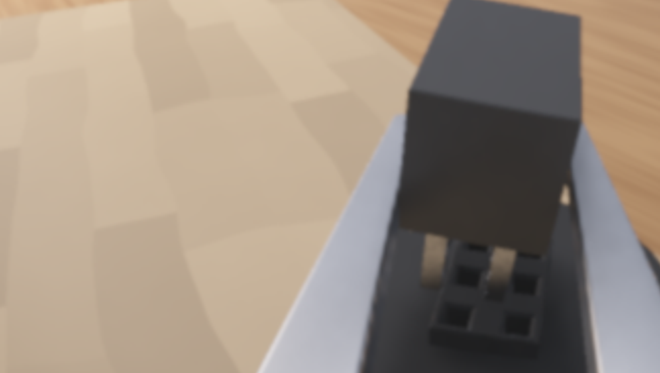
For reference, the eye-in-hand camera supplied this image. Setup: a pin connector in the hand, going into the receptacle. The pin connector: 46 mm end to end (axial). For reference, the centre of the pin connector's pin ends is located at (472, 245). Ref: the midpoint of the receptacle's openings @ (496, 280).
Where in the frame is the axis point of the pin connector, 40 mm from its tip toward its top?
(502, 75)

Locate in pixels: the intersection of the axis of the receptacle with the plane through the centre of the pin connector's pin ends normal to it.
(499, 244)

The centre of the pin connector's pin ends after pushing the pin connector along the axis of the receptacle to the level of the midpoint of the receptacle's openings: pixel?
(470, 281)

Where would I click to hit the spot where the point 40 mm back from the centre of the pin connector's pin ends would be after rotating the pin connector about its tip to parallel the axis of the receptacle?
(480, 64)

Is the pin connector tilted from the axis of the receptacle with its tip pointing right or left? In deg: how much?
left, 6°

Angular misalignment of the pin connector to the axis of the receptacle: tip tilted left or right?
left

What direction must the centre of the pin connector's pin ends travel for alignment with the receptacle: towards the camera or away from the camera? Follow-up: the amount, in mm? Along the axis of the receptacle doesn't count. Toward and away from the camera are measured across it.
away, 1 mm

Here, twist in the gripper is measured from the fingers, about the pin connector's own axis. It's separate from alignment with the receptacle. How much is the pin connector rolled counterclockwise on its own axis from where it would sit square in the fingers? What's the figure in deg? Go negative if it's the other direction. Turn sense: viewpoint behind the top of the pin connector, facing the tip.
-6

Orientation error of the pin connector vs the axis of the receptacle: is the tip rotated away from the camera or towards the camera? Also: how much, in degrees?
away, 5°

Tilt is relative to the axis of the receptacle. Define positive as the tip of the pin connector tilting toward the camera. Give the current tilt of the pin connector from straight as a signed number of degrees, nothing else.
-5

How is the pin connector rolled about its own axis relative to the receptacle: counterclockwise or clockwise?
counterclockwise
